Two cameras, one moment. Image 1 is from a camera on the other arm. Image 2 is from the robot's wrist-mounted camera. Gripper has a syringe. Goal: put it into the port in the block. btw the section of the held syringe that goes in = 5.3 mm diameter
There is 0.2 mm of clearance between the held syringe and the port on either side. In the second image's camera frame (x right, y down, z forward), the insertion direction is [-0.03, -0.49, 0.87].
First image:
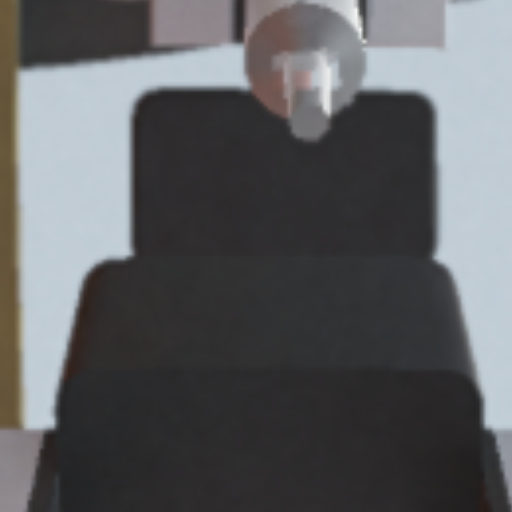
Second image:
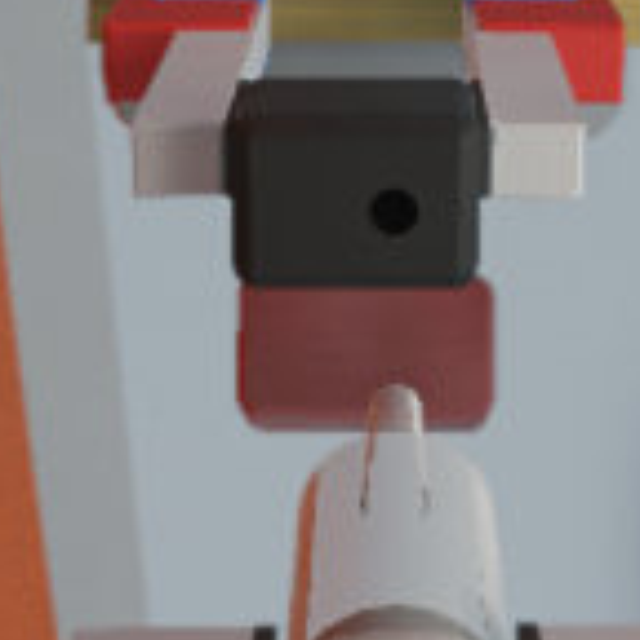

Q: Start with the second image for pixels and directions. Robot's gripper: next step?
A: It's lined up and straight, so push it straight in.
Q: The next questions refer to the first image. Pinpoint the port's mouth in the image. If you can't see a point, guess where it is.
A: [325, 363]
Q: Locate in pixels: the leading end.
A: [309, 122]
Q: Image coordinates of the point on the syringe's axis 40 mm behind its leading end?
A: [302, 24]
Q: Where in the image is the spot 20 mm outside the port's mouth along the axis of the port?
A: [318, 263]
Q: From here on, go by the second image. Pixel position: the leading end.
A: [394, 407]
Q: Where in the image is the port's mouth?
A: [393, 212]
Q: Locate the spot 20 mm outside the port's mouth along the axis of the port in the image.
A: [394, 266]
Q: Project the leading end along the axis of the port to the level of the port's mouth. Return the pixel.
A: [393, 212]
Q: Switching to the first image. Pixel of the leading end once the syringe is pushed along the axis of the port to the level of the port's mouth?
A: [325, 363]
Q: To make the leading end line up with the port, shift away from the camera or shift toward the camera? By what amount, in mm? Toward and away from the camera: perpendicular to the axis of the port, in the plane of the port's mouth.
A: 0.0 mm
